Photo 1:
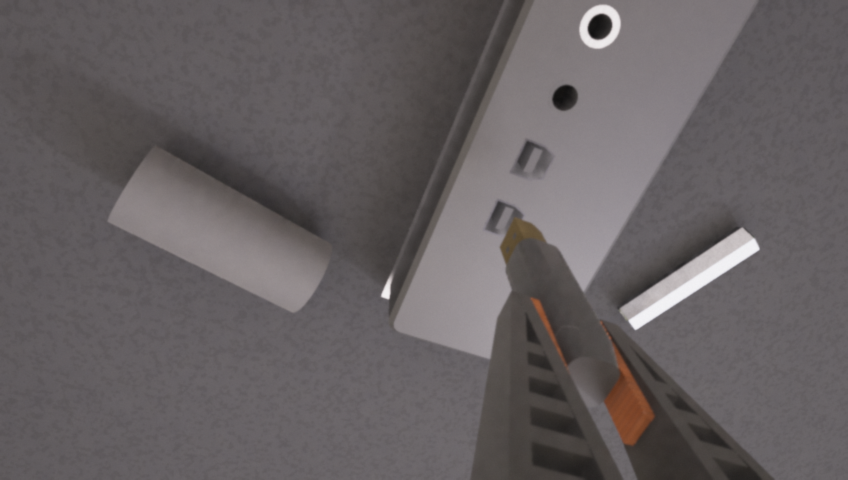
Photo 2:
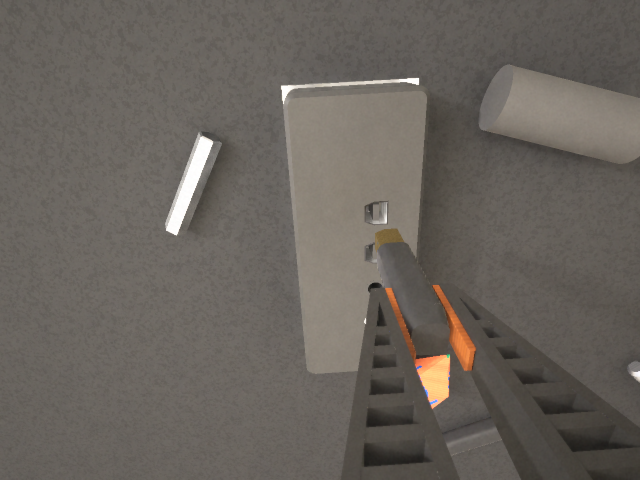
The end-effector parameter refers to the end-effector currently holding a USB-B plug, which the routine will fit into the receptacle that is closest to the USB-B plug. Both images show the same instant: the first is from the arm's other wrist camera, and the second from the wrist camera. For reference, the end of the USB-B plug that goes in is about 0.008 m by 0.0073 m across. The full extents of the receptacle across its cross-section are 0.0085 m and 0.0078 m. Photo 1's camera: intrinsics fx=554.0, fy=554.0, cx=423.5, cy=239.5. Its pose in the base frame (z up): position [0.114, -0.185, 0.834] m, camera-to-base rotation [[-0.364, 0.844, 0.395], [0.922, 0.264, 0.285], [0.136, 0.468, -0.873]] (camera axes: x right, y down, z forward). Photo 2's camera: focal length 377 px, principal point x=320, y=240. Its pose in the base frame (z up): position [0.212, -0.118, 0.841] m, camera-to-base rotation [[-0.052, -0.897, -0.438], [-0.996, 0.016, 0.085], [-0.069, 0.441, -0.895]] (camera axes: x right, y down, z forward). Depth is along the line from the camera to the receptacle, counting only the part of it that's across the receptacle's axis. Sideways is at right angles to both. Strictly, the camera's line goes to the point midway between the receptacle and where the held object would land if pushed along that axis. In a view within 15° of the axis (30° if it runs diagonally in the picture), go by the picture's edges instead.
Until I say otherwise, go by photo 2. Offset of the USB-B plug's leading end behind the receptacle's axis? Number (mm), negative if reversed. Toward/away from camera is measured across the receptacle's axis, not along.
2.9
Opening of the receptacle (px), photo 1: x=505, y=220
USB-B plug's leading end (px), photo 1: x=521, y=236
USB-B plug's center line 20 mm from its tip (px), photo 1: x=541, y=281
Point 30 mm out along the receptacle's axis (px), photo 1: x=529, y=278
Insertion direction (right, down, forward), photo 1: [-0.04, -0.44, 0.90]
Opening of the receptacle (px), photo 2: x=376, y=213
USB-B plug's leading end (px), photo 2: x=385, y=239
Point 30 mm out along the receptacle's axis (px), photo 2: x=393, y=251
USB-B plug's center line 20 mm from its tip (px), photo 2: x=399, y=270
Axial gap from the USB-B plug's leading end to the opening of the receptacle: 16.0 mm
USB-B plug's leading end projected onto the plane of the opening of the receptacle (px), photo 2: x=377, y=220
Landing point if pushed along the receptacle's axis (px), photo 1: x=508, y=209

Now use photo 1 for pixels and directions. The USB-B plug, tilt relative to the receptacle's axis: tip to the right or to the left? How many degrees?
0°
